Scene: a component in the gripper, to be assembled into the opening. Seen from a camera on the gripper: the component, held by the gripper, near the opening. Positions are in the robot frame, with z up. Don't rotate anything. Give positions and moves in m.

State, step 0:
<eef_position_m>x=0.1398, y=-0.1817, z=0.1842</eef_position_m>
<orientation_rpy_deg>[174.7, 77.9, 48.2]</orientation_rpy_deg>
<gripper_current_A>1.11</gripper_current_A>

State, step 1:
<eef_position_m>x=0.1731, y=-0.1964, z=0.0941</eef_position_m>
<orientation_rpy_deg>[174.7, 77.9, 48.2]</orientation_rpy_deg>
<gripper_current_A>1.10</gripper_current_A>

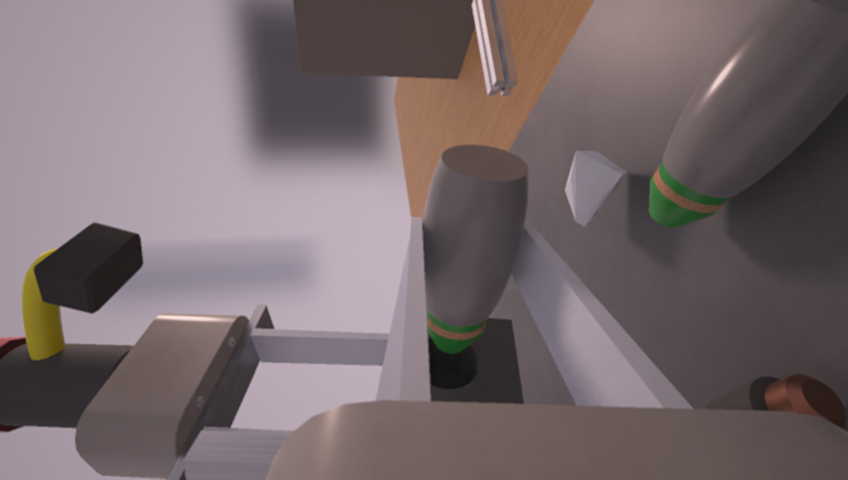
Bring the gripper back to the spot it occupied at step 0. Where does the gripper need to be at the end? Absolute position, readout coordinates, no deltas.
x=0.1398, y=-0.1817, z=0.1842

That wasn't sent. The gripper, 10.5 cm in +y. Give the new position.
x=0.1731, y=-0.0914, z=0.0941
